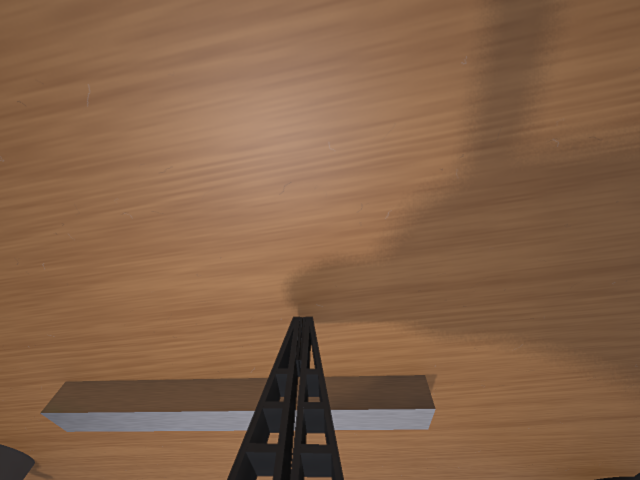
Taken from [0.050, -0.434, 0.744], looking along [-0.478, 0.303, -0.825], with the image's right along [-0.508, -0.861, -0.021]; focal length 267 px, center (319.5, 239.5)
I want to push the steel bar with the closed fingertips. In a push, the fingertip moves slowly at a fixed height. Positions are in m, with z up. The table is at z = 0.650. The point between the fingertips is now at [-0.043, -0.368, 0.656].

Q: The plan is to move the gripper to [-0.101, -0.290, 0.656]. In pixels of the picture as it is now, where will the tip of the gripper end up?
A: [255, 406]

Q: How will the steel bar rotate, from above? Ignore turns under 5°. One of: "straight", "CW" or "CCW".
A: CW

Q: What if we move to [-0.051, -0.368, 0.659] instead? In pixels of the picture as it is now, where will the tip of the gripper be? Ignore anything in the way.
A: [311, 339]
